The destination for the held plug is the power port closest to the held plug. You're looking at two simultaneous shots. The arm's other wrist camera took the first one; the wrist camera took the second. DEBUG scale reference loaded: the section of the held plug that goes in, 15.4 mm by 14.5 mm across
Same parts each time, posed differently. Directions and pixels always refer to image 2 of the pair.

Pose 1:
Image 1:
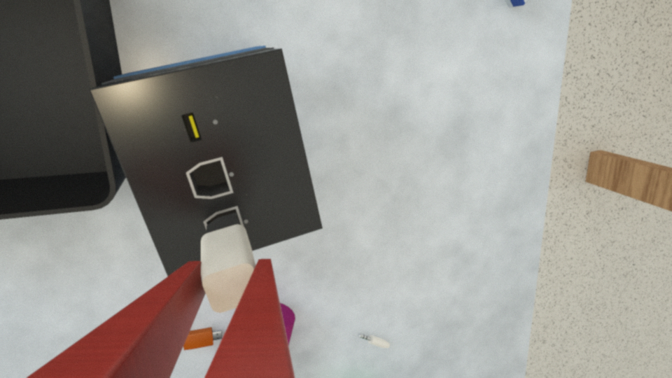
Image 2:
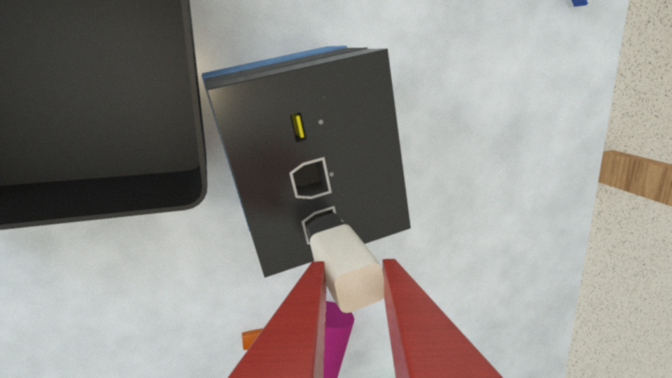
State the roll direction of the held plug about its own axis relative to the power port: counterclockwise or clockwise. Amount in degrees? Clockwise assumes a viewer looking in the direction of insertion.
0.0°

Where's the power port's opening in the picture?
(321, 227)

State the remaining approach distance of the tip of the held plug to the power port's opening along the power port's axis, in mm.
3.5 mm

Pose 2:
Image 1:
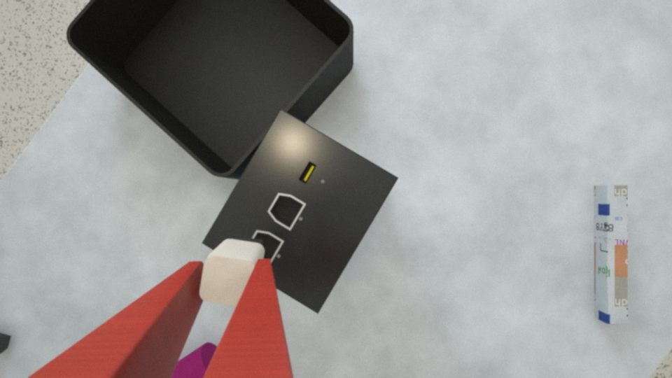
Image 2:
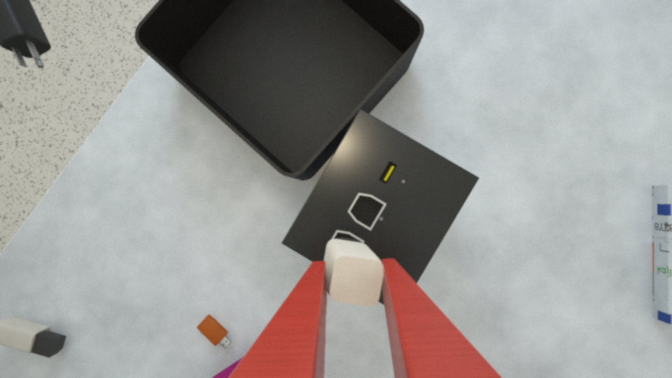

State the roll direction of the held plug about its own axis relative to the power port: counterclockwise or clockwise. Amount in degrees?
Counterclockwise, 20.9°

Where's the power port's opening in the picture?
(343, 246)

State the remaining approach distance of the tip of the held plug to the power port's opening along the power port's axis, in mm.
37.3 mm

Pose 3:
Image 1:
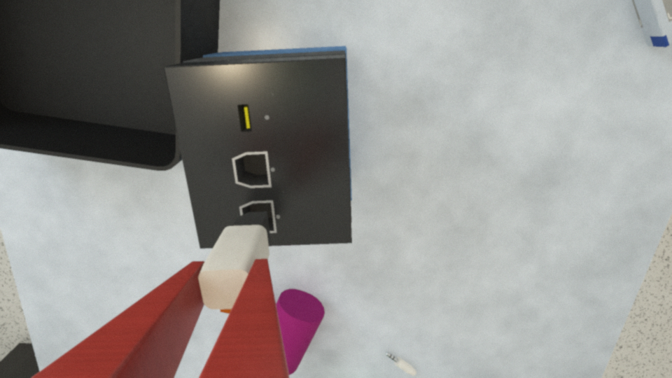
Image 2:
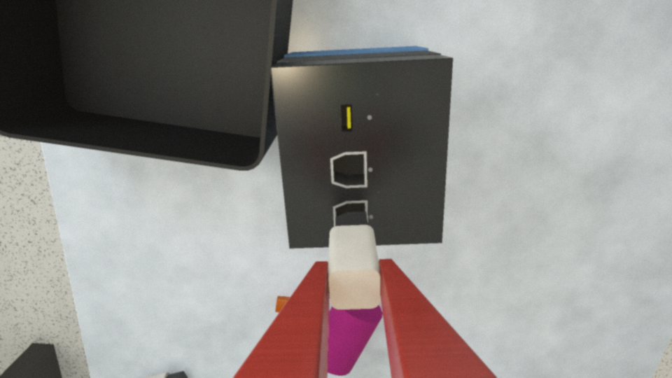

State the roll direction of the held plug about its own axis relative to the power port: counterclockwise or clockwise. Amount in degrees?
0.0°

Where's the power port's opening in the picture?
(350, 217)

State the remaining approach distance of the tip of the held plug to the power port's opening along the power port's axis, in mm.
9.7 mm
